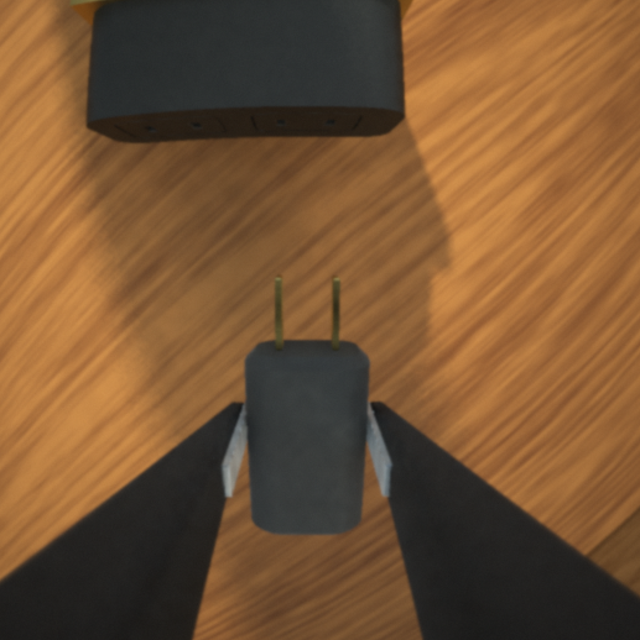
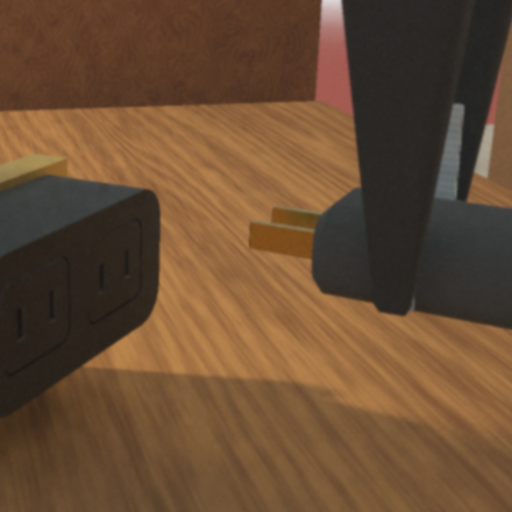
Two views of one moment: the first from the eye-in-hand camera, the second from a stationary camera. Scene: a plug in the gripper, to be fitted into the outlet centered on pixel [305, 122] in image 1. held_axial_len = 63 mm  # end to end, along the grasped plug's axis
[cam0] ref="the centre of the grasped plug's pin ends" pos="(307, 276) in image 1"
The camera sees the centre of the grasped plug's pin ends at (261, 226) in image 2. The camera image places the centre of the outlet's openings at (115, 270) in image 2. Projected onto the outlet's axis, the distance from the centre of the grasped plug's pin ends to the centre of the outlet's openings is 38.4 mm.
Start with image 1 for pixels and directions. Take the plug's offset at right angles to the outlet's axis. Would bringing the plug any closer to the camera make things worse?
Yes

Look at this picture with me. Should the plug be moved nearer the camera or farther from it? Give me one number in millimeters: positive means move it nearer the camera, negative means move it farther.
-17.5 mm
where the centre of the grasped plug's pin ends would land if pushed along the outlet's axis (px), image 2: (115, 203)
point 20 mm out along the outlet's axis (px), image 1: (306, 198)
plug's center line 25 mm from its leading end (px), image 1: (307, 383)
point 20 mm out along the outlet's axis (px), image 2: (187, 284)
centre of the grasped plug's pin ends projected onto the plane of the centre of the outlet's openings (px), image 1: (306, 106)

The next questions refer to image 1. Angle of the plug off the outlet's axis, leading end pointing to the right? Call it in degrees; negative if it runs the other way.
0
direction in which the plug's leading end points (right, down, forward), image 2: [-0.86, -0.18, 0.48]
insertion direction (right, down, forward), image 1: [-0.01, -0.98, -0.18]

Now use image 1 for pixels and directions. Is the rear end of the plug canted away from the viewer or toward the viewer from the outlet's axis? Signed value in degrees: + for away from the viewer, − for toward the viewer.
0
